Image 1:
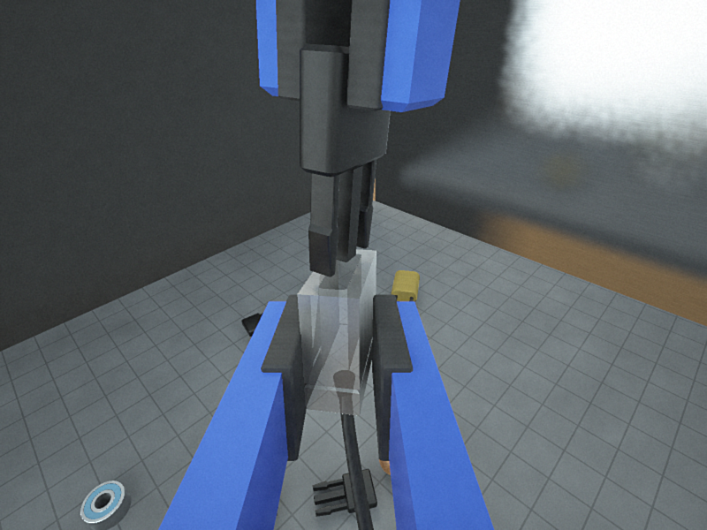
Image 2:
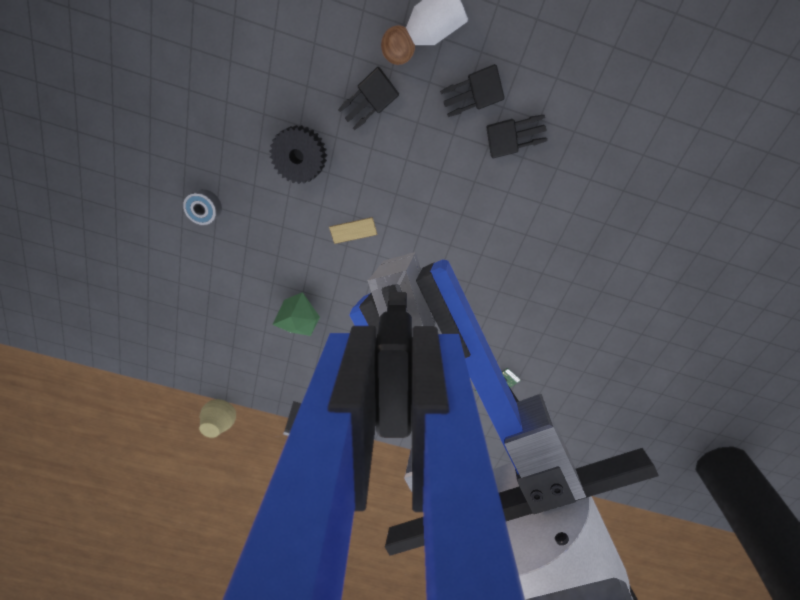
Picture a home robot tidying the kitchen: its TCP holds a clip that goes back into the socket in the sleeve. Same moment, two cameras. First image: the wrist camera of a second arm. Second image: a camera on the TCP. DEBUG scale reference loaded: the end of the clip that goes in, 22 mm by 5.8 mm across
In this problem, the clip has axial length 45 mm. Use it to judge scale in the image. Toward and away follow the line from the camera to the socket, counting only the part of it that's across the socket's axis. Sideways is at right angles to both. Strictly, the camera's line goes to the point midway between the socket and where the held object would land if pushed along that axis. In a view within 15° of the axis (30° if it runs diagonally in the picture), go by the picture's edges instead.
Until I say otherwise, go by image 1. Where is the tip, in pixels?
(341, 257)

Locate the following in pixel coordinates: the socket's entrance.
(342, 269)

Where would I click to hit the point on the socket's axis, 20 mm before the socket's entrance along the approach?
(340, 189)

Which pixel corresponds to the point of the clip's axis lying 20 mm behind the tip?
(345, 177)

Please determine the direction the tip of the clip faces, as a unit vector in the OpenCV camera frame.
[-0.07, 0.88, 0.47]

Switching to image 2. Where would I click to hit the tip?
(398, 320)

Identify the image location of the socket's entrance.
(399, 316)

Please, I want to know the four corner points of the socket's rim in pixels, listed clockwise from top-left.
(380, 287), (399, 283), (418, 344), (400, 348)

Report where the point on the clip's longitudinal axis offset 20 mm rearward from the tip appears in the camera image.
(396, 347)

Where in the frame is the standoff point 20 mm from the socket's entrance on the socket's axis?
(390, 339)

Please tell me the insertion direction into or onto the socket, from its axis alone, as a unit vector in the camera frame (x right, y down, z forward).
[0.13, -0.30, 0.95]

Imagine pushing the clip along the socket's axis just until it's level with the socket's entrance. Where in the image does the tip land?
(399, 316)

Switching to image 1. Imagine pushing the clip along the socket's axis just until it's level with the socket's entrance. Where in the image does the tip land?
(341, 269)

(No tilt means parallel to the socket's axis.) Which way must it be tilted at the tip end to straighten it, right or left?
right

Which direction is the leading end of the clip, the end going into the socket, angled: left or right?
left

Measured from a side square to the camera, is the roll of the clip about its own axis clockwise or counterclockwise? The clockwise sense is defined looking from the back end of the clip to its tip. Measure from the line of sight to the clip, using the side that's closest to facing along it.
clockwise

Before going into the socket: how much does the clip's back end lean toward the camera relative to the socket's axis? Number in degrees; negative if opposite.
6

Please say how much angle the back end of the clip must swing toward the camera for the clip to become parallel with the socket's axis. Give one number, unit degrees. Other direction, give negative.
-6

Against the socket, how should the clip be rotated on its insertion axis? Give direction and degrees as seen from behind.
Anticlockwise 17°
